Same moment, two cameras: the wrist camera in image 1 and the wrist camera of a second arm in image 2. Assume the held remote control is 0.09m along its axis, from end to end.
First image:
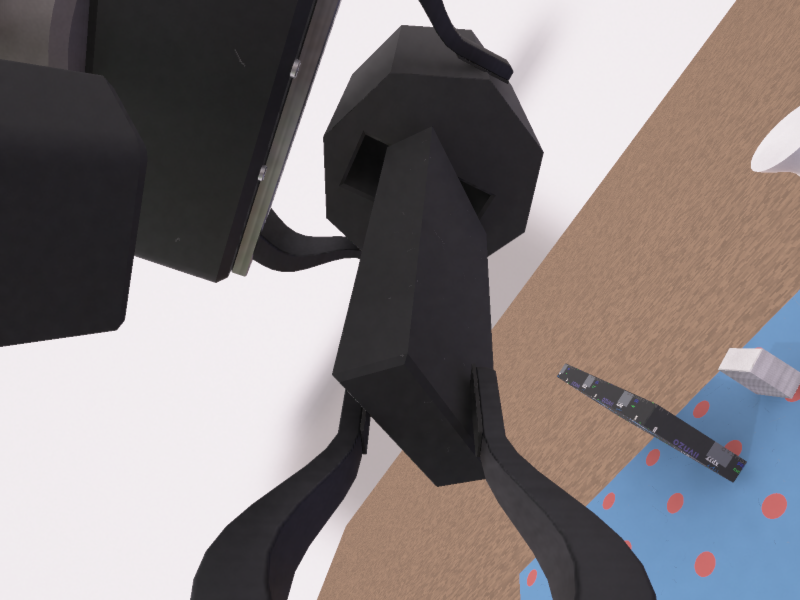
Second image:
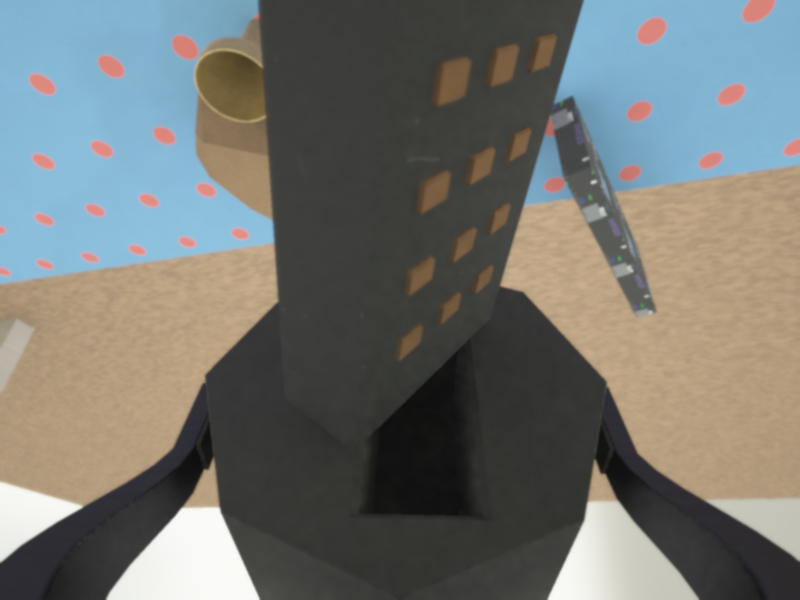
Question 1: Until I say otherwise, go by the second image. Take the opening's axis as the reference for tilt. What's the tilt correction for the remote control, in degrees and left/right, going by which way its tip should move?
6° right

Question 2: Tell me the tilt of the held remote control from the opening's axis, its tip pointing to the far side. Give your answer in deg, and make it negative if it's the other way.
0

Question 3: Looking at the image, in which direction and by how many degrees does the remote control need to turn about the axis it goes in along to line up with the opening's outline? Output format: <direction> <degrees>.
counterclockwise 36

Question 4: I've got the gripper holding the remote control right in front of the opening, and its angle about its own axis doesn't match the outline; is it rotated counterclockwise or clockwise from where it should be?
It's rotated 36° clockwise from where it should be.

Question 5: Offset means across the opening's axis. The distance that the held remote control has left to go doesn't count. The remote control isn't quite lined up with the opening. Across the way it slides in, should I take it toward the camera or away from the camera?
toward

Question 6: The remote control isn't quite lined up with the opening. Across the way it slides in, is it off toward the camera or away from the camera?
away

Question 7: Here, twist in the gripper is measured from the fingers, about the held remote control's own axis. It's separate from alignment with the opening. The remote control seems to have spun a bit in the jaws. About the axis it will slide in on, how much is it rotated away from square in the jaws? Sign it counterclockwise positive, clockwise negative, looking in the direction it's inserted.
27°

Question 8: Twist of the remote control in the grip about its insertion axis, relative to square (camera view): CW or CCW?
CCW

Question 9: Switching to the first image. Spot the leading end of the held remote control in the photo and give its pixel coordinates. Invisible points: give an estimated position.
[439, 191]

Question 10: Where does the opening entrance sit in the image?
[417, 190]

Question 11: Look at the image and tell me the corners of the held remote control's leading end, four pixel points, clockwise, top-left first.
[392, 147], [430, 129], [481, 230], [447, 243]

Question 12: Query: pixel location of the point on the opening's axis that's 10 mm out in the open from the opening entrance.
[416, 204]

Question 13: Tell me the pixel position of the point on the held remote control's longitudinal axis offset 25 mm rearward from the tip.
[436, 236]

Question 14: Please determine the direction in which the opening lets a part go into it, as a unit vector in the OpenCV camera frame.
[0.04, -0.61, 0.79]

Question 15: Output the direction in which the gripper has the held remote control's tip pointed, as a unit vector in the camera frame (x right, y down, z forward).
[0.09, -0.68, 0.73]

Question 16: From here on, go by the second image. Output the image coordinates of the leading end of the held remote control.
[398, 357]

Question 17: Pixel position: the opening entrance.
[419, 390]

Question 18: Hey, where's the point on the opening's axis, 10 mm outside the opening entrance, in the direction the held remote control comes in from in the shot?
[421, 350]

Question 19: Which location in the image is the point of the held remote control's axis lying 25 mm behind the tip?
[415, 245]

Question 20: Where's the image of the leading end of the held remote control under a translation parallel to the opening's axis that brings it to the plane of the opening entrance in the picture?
[398, 364]

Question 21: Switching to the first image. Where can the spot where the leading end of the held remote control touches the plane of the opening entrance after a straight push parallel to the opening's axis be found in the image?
[439, 188]

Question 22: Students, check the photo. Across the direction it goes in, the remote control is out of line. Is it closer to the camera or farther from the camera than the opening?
Closer

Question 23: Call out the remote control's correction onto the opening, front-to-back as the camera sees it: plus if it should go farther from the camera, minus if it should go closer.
+0.6 mm

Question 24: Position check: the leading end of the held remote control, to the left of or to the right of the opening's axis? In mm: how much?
7.3 mm right

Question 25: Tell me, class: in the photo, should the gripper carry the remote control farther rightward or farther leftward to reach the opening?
It should carry it farther leftward.
